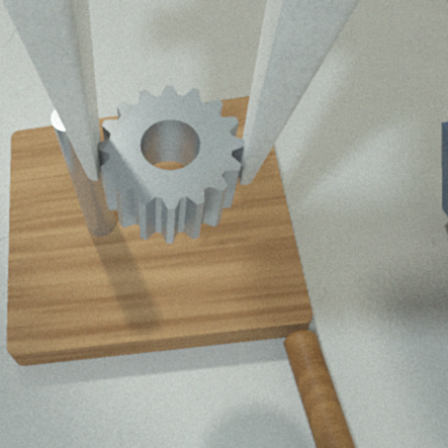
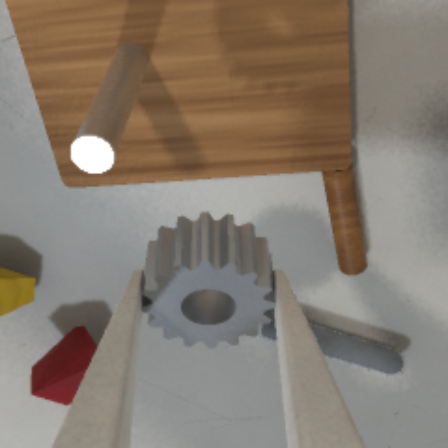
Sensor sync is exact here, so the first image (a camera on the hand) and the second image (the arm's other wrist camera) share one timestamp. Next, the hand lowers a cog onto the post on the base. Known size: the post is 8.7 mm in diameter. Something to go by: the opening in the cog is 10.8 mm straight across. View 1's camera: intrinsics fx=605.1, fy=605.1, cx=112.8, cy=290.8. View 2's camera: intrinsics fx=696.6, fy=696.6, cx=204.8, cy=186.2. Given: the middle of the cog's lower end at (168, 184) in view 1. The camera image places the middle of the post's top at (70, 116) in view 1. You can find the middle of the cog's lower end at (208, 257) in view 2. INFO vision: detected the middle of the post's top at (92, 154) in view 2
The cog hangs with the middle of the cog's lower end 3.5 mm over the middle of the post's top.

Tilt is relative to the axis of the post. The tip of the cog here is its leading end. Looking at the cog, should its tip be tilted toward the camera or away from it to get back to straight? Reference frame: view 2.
away
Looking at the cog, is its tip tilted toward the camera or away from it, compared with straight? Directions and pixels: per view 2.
toward
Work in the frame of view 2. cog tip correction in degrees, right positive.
6
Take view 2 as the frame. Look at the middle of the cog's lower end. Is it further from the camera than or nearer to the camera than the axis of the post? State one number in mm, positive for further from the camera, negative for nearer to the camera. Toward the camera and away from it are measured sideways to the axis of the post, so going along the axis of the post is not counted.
15.9
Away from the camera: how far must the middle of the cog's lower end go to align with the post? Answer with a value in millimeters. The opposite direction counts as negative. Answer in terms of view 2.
-15.9
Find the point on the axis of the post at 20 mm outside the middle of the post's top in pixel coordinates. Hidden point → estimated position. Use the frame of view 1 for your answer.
(49, 44)
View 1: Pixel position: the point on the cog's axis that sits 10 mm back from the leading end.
(169, 155)
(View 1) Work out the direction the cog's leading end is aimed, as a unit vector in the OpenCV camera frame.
[0.06, 0.37, 0.93]
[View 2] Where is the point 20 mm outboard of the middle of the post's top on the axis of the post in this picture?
(66, 216)
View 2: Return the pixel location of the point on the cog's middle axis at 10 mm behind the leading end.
(208, 294)
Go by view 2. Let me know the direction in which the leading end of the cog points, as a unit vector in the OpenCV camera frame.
[0.00, -0.65, 0.76]
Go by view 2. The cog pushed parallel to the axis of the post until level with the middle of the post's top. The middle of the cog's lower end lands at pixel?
(209, 247)
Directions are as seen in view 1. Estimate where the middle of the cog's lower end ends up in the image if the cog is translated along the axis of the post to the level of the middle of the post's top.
(169, 194)
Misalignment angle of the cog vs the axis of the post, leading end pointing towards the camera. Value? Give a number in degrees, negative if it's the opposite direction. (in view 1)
-6
